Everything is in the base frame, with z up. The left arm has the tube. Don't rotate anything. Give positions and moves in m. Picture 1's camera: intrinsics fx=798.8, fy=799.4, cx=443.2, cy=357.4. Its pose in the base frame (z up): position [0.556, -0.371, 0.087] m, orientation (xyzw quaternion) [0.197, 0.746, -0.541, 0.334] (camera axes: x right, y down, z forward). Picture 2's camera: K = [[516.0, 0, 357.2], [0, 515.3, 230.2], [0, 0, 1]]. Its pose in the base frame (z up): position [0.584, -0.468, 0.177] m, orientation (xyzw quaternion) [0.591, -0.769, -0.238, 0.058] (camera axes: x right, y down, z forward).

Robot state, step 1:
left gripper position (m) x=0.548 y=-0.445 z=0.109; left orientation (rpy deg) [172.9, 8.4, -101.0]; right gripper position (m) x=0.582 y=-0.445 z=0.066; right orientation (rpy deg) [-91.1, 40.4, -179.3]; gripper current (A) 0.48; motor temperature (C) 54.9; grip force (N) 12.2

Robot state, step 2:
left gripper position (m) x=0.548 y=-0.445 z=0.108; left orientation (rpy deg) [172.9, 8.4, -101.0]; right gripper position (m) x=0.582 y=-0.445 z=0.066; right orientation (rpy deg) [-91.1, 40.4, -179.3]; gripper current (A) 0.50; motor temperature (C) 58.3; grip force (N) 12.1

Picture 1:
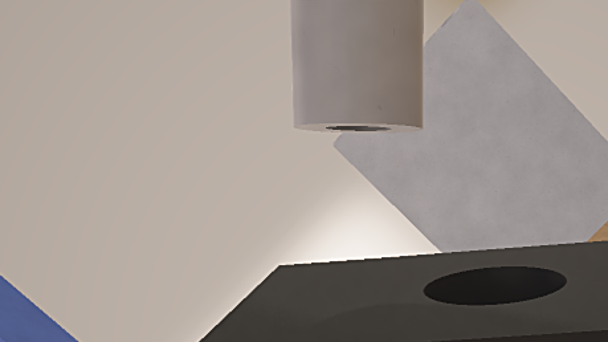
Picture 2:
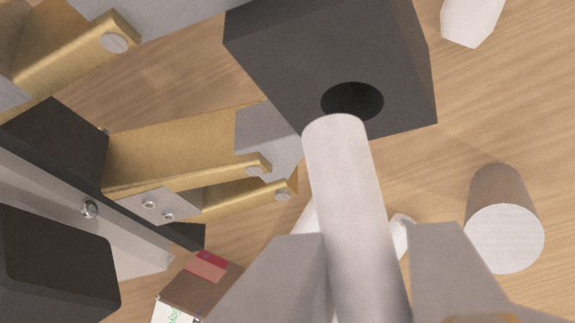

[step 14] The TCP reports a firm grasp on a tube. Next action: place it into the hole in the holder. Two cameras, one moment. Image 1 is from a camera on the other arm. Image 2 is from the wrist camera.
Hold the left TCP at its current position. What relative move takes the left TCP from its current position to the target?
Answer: x=0.000 y=0.000 z=0.000
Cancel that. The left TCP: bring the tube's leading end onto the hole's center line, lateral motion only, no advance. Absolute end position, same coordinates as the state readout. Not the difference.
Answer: x=0.540 y=-0.445 z=0.101
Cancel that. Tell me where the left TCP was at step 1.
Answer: x=0.548 y=-0.445 z=0.109
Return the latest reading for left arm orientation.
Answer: [172.9, 8.4, -101.0]
